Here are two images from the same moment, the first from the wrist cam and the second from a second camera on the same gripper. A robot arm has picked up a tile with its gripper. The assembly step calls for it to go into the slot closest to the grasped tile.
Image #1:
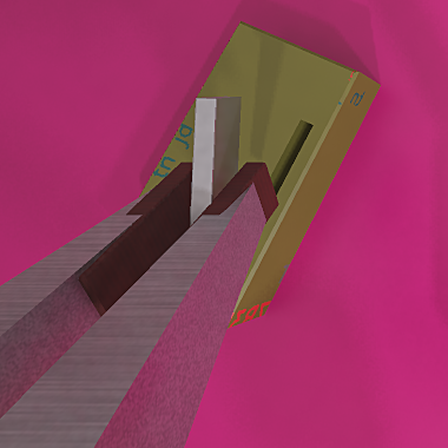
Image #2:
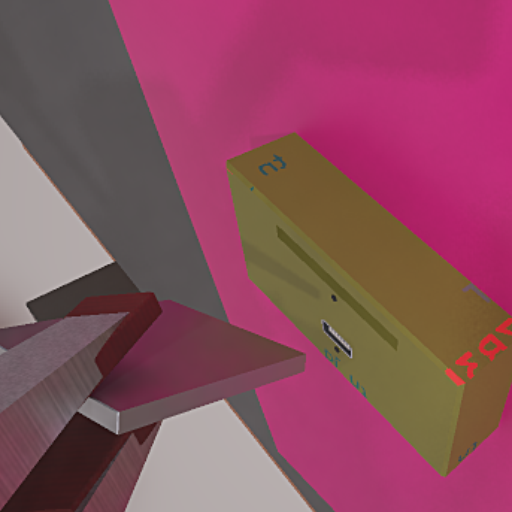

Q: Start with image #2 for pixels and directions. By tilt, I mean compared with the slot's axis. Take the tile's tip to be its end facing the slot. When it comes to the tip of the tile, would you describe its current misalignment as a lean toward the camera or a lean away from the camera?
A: Away
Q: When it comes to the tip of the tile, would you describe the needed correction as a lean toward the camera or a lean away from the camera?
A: Toward
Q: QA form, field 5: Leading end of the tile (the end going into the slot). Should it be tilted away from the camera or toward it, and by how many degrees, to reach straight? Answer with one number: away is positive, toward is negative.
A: -25°
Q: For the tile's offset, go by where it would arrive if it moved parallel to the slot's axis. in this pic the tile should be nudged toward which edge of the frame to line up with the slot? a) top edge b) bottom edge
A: b
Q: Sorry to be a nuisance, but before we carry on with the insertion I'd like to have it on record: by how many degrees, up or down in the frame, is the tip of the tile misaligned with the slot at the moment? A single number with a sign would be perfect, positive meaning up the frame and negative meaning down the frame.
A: -15°
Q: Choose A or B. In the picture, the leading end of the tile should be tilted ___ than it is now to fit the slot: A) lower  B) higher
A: B
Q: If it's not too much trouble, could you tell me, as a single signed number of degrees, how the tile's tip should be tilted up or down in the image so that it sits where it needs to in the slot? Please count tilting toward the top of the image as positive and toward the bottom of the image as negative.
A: +15°
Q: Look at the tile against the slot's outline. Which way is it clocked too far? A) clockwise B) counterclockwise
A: B
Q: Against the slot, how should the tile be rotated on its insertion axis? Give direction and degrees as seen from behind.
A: Clockwise 23°
